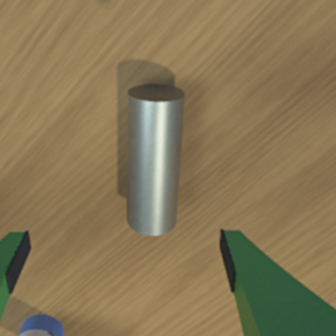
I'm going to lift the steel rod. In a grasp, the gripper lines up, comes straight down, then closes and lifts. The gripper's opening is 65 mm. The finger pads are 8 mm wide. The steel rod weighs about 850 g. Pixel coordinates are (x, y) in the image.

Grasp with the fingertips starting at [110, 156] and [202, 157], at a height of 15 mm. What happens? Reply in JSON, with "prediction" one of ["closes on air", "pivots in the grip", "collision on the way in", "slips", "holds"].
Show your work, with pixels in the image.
Way in: clear.
The fingers overlap it by 22 mm from their tips.
Width at the pads: 37 mm
Once gripped, the pads press on it head-on.
Weight: about 850 g
Center of mass: [153, 160], 0 mm horizontally from the middle of where it's gripped
The pads can hold that.
Answer: {"prediction": "holds"}
